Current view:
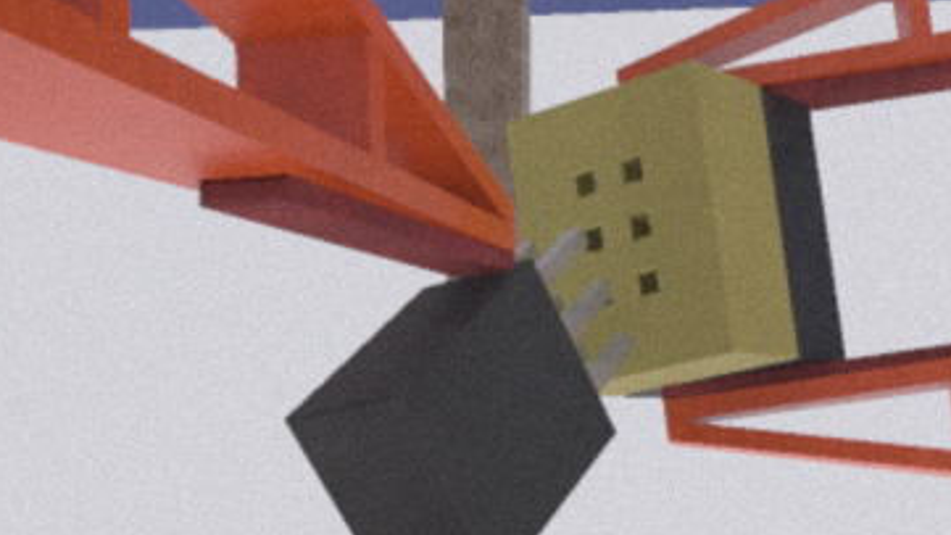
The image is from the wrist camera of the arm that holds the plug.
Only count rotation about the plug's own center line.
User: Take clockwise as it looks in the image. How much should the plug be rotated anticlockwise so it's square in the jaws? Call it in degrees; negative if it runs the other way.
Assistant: -9.1
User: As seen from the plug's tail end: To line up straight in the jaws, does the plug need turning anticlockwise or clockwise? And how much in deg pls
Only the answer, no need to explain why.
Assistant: Clockwise, 9.1°
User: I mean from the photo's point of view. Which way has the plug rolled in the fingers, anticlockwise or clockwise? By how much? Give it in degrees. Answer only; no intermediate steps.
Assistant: Anticlockwise, 9.1°
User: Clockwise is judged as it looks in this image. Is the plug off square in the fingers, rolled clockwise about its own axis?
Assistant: No
